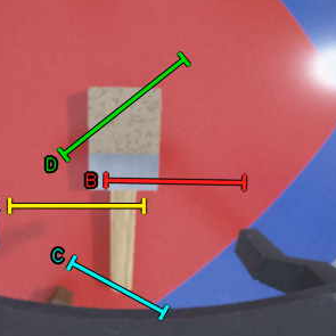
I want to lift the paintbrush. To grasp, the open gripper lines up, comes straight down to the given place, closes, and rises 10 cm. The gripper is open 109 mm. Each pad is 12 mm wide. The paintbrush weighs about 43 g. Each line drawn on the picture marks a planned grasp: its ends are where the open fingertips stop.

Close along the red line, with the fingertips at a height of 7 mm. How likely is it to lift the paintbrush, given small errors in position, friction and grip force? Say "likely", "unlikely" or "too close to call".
unlikely
